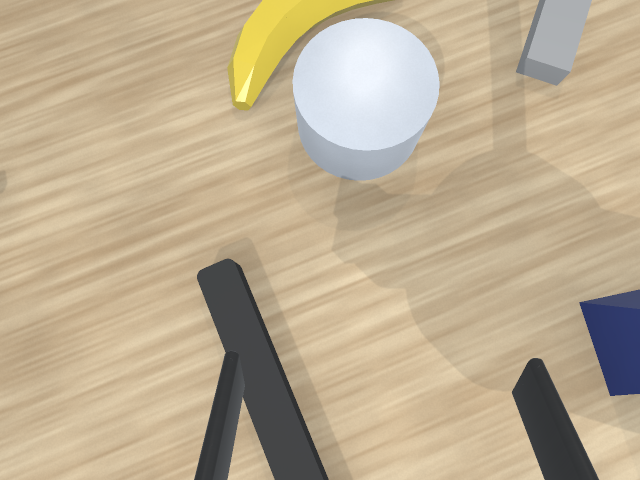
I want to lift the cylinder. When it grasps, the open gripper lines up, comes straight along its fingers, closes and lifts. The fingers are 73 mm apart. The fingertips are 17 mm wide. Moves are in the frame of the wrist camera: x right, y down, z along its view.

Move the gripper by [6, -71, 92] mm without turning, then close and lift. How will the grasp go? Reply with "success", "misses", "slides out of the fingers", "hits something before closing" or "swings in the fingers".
slides out of the fingers

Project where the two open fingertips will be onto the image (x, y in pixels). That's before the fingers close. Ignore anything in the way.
[289, 165] and [438, 167]
